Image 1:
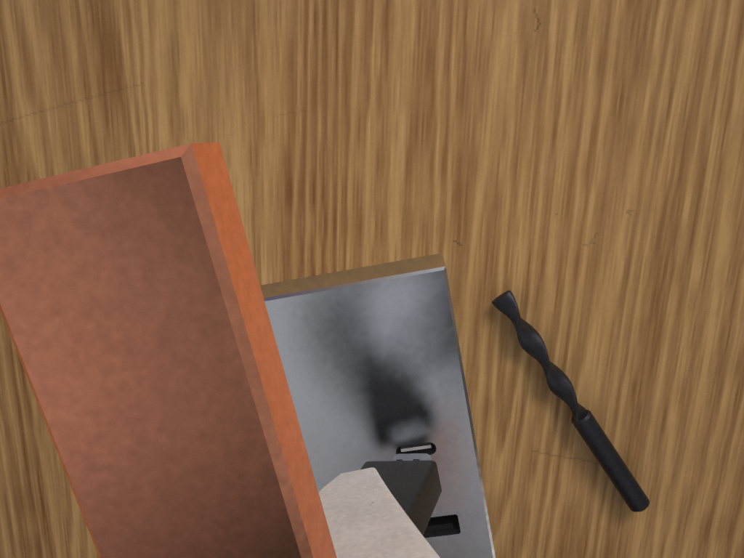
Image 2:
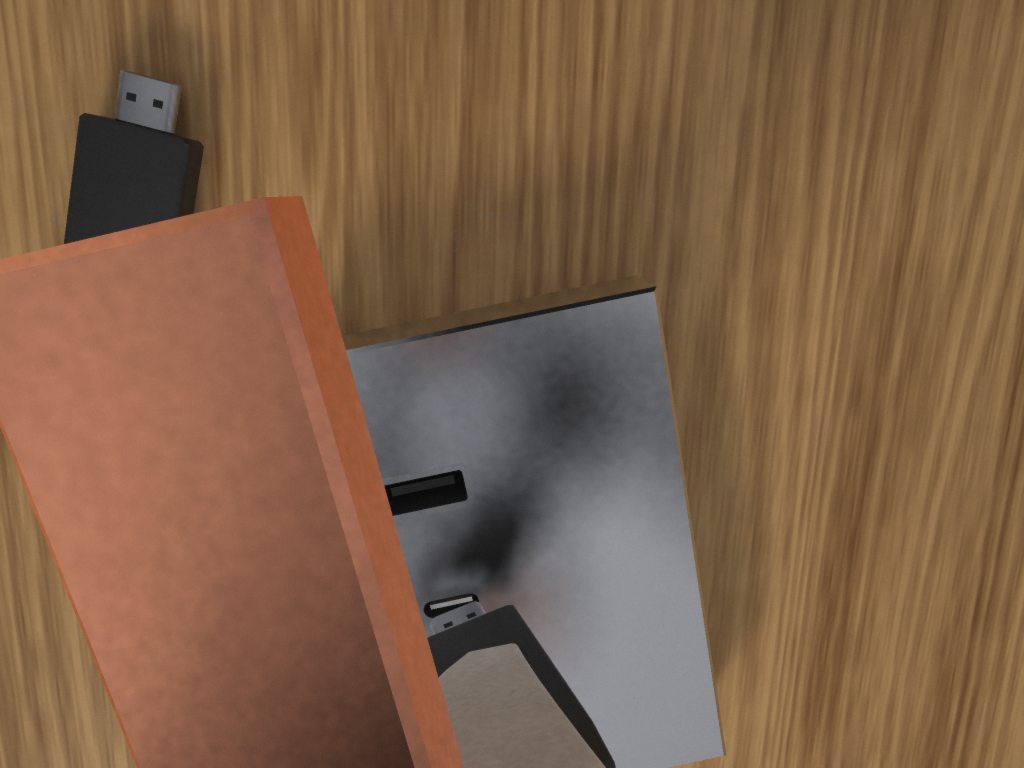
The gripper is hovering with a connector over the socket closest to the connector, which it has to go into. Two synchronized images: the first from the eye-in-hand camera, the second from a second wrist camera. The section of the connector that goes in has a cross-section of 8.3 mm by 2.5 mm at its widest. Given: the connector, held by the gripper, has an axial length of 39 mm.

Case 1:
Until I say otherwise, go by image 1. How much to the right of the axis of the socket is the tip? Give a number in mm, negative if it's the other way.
-0.7

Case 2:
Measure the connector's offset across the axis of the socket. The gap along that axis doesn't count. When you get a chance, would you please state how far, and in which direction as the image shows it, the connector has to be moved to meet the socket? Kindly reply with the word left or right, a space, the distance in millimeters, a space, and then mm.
right 0.7 mm

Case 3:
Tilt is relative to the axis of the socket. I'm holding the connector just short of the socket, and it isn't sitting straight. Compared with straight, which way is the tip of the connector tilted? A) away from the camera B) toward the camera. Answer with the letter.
A

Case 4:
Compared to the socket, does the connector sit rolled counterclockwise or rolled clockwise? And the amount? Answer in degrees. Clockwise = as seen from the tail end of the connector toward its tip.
counterclockwise, 2 degrees

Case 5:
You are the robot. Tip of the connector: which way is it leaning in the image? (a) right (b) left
a
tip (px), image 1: [413, 458]
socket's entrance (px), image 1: [416, 450]
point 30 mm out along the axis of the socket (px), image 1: [417, 548]
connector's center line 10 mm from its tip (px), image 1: [398, 483]
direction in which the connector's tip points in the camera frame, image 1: [0.35, -0.20, 0.92]
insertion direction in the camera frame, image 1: [0.07, -0.23, 0.97]
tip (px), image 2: [455, 615]
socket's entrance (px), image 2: [451, 605]
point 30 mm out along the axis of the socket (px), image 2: [449, 738]
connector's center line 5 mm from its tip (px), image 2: [465, 633]
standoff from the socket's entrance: 3.0 mm
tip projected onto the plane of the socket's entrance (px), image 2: [455, 604]
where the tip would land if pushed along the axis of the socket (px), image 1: [413, 450]
